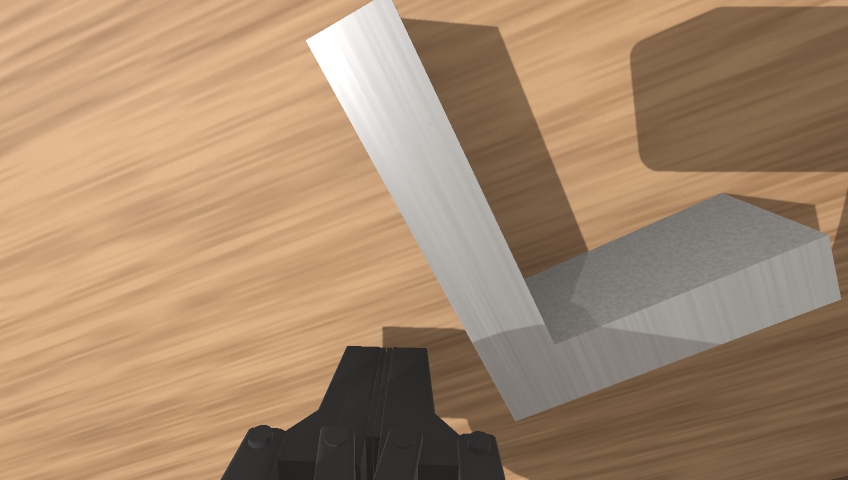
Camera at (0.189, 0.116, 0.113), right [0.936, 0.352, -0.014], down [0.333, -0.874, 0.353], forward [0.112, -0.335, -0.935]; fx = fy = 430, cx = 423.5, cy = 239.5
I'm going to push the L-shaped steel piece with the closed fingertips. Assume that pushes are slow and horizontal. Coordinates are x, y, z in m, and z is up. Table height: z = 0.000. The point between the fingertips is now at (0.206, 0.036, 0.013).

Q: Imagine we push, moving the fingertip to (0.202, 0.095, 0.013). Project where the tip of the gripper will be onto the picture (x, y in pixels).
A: (449, 184)

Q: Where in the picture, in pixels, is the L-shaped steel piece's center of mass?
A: (536, 246)

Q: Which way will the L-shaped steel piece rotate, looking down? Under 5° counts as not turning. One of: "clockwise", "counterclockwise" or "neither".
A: clockwise

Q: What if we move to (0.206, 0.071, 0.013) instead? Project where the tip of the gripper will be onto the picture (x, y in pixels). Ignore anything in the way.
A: (432, 275)
